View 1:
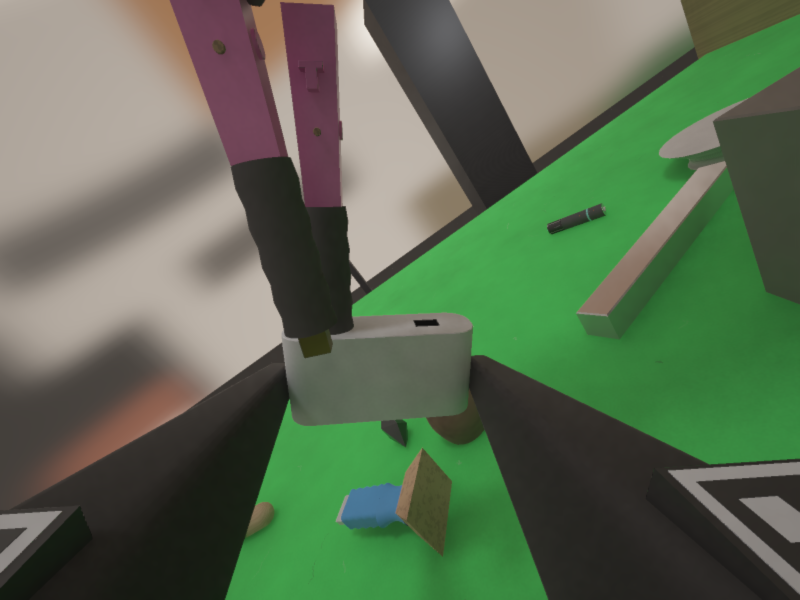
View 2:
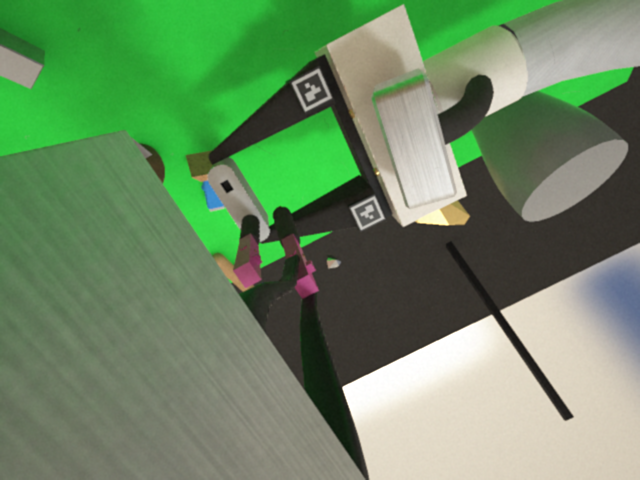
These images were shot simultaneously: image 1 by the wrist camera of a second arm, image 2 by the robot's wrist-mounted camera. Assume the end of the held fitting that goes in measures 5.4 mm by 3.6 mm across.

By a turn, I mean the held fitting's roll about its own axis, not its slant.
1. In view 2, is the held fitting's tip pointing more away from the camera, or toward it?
Away
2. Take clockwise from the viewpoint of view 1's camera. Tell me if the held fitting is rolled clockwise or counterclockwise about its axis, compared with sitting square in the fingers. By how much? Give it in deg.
0.5° clockwise
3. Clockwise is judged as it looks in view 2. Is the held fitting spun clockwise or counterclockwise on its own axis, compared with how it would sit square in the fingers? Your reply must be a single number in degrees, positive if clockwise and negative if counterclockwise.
0.5
